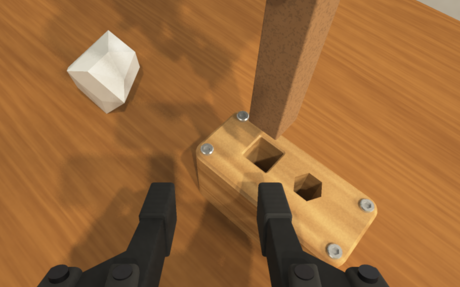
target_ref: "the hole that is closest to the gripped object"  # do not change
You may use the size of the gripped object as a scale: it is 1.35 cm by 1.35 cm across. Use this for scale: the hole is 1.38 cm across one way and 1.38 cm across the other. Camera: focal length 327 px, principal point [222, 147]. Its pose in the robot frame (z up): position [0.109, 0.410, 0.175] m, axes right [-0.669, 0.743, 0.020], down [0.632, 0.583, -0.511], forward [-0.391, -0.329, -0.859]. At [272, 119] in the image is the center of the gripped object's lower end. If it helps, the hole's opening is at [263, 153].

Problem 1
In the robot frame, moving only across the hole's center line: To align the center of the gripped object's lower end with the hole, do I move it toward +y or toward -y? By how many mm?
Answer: 1 mm -y
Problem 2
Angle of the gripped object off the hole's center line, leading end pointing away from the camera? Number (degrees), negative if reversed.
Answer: 1
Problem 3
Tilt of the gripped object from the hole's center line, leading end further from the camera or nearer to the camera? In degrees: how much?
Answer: 1° further
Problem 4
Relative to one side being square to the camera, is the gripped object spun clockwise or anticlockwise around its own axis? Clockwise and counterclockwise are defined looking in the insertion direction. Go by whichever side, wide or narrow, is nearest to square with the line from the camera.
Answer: clockwise
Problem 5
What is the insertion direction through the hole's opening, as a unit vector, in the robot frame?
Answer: [0.00, 0.00, -1.00]
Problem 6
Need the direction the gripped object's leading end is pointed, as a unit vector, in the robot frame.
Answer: [-0.01, 0.00, -1.00]
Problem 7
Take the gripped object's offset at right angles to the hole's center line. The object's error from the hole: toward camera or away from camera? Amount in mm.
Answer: Toward camera, 1 mm.
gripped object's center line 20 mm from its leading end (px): [281, 84]
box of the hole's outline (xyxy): [242, 135, 284, 172]
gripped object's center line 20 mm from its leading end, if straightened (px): [281, 84]
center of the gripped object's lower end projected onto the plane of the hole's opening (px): [262, 155]
